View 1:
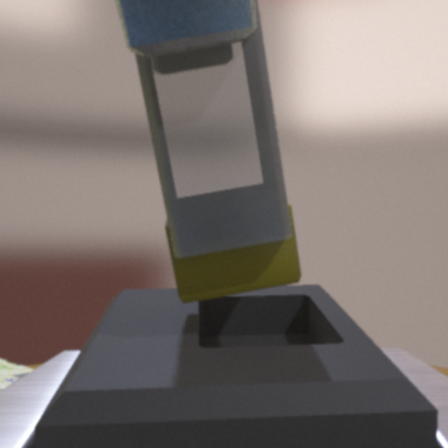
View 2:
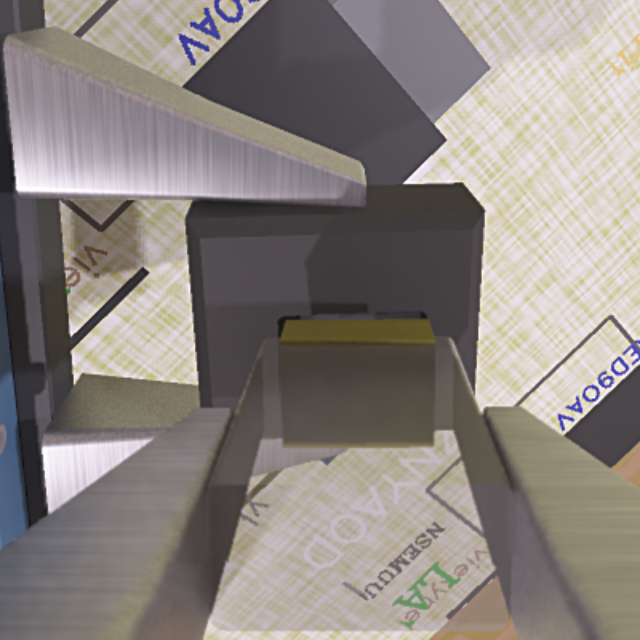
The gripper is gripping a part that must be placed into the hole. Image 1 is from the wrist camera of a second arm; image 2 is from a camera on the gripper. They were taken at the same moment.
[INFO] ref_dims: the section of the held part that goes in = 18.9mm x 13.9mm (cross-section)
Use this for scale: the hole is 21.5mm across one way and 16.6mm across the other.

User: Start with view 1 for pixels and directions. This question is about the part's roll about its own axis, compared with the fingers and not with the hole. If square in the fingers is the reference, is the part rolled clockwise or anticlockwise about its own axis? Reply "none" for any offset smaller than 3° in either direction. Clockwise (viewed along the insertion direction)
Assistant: none

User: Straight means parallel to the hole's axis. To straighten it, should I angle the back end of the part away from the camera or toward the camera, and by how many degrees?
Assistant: Away from the camera, 6 degrees

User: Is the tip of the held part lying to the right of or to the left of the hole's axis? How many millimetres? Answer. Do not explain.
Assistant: left, 3.3 mm

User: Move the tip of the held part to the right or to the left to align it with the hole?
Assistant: right
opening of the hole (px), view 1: (261, 317)
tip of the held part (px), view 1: (235, 270)
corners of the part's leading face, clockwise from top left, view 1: (186, 260), (275, 244), (299, 282), (183, 303)
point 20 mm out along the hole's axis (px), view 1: (260, 163)
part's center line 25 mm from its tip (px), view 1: (201, 72)
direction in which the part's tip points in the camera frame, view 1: [0.16, 0.97, 0.20]
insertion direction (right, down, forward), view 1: [0.01, 0.99, 0.11]
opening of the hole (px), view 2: (352, 365)
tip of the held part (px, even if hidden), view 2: (357, 367)
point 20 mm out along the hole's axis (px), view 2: (366, 451)
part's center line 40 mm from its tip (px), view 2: (359, 551)
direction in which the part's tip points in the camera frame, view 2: [0.01, -0.16, 0.99]
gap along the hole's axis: 6.3 mm
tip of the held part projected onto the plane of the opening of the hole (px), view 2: (353, 344)
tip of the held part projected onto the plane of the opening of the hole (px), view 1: (236, 317)
